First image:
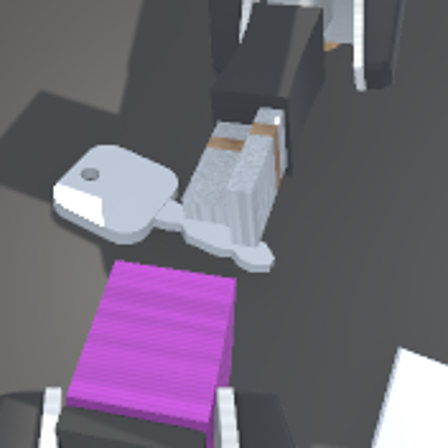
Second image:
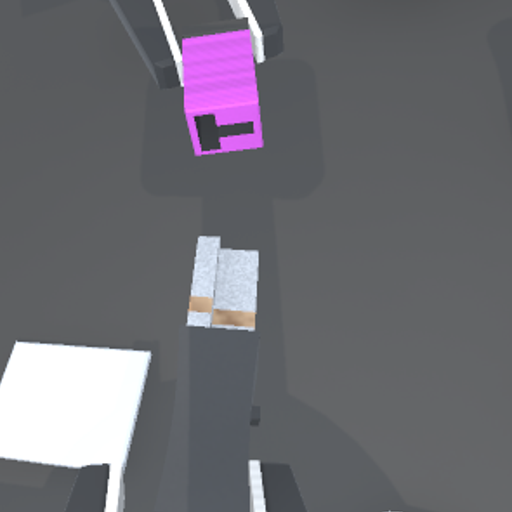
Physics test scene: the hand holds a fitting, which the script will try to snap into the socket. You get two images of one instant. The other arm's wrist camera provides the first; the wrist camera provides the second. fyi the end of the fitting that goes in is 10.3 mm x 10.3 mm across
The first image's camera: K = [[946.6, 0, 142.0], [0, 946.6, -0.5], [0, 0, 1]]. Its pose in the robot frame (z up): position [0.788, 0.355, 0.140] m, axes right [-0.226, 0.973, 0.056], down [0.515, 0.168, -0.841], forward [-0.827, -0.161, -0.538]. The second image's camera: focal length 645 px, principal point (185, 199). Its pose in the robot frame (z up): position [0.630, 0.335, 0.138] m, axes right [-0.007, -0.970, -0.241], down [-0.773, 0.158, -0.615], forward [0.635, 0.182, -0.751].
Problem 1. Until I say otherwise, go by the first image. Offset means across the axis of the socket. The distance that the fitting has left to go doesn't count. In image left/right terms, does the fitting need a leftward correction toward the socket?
Yes

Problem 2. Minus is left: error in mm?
2.2 mm

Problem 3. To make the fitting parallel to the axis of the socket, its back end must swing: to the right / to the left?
left

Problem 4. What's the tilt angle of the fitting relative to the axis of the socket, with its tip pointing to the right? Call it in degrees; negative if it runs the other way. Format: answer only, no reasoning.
-7

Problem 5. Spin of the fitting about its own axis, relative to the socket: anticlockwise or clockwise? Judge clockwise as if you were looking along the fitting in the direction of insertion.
clockwise

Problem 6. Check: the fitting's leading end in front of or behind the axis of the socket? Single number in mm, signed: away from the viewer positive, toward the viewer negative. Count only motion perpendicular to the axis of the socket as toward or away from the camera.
4.6

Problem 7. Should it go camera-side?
Yes.

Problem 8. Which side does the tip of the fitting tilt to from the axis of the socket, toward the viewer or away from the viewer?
away

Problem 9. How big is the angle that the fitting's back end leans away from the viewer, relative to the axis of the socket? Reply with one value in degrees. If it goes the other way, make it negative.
-7
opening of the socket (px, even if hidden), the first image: (174, 312)
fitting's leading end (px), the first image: (217, 215)
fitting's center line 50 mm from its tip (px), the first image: (296, 24)
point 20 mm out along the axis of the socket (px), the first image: (203, 202)
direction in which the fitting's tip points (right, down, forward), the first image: [-0.35, 0.50, -0.79]
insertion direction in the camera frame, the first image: [-0.22, 0.43, -0.87]
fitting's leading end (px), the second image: (229, 254)
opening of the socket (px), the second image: (225, 130)
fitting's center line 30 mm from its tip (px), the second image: (213, 424)
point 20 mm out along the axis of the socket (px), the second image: (233, 220)
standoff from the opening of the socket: 23.8 mm
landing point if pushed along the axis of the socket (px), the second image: (220, 147)
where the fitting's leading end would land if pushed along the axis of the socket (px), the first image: (186, 346)

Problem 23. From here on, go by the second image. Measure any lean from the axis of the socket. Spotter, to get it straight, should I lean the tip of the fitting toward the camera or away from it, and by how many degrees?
Toward the camera, 5°

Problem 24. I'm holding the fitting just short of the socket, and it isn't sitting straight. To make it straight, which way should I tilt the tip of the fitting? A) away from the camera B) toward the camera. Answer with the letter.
B
